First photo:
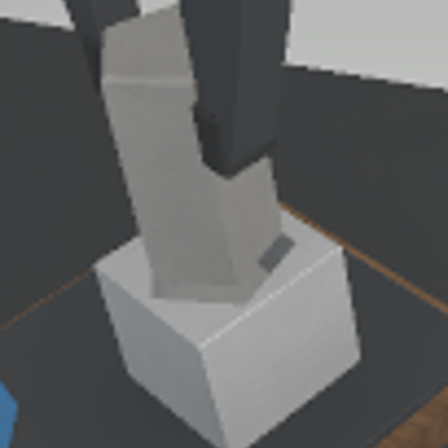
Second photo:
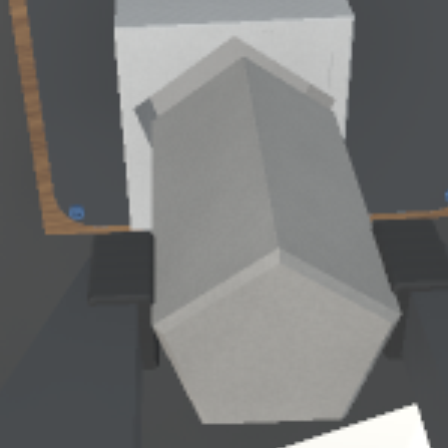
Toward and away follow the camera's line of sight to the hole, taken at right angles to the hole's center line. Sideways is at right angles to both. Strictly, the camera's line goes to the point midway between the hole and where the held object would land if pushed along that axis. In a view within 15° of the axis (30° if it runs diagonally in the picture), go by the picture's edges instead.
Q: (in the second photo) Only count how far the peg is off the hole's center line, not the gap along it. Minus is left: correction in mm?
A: -1.4 mm
